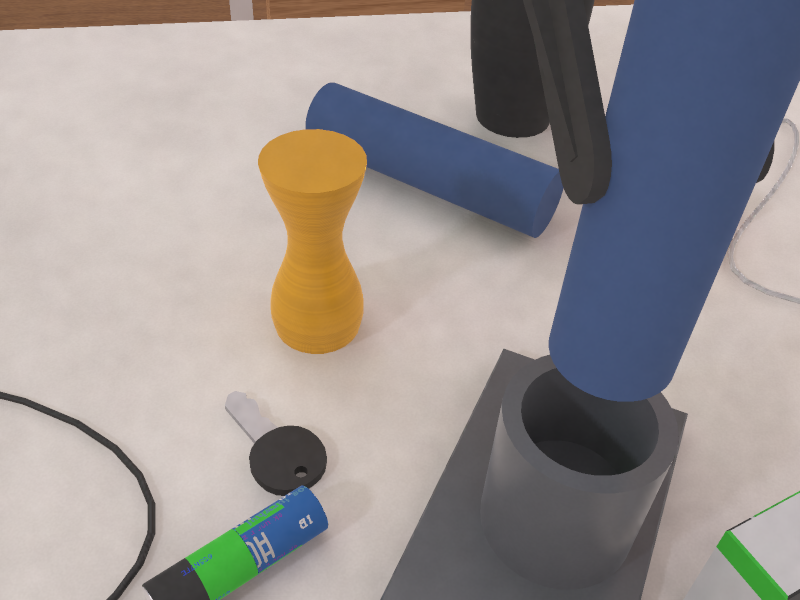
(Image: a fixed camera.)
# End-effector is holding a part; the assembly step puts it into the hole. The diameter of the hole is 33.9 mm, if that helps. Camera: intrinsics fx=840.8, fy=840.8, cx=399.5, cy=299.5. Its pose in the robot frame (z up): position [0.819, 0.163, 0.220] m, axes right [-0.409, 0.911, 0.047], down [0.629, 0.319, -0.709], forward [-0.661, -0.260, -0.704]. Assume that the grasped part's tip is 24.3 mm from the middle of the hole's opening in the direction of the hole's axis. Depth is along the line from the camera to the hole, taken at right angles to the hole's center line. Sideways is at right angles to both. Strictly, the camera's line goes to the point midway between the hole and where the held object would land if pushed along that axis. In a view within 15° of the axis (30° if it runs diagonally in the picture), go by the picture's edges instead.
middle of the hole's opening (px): (589, 417)
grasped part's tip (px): (611, 351)
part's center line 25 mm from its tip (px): (638, 271)
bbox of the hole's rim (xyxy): [521, 365, 658, 475]
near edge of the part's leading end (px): (596, 396)
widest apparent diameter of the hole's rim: 141 px
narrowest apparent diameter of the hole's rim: 105 px
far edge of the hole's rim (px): (605, 370)
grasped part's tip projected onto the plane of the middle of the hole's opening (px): (589, 417)
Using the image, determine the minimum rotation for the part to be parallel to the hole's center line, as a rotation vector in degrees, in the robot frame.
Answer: [0, 0, 0]
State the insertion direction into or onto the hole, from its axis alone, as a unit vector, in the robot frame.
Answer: [0.00, 0.00, -1.00]
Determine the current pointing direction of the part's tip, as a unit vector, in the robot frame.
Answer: [0.00, 0.00, -1.00]
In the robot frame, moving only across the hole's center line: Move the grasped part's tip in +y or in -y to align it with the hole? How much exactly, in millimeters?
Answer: 0 mm
